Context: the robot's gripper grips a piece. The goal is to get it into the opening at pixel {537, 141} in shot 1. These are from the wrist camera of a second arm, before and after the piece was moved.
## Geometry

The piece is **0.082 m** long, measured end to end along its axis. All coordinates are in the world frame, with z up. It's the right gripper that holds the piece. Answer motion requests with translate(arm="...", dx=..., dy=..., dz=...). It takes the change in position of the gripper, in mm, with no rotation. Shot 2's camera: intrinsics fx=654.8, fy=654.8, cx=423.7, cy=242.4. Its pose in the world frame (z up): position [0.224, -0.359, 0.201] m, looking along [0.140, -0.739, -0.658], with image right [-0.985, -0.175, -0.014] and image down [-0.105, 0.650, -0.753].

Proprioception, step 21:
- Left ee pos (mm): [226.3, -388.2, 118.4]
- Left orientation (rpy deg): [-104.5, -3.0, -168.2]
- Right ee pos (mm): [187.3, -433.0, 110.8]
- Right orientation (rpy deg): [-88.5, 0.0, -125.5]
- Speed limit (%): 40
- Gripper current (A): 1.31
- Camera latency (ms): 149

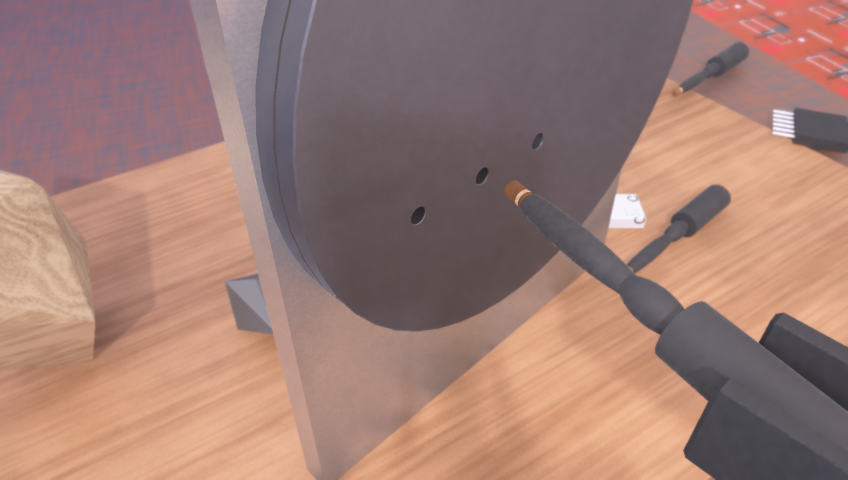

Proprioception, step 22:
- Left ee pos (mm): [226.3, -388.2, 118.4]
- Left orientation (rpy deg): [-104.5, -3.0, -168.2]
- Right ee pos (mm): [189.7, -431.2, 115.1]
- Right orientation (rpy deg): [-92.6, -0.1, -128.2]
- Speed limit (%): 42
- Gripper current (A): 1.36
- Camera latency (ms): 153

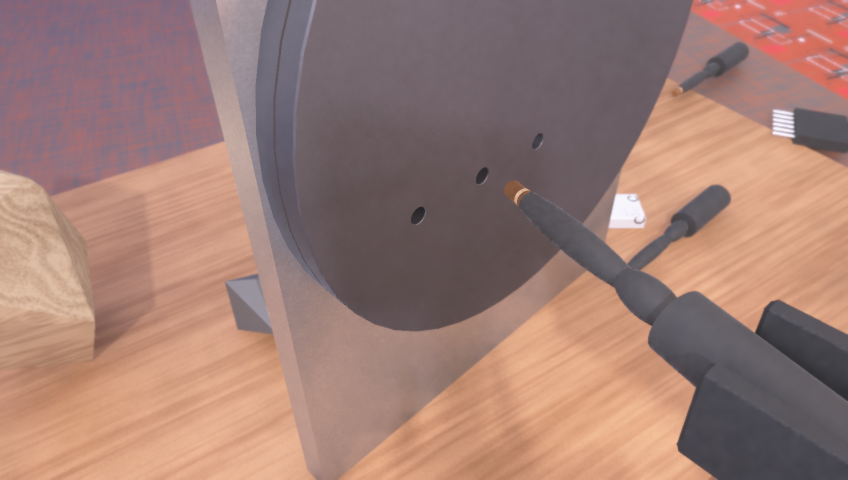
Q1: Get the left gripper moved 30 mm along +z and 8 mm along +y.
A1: translate(arm="left", dx=0.0, dy=8.0, dz=30.0)
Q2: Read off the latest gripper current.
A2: 1.36 A
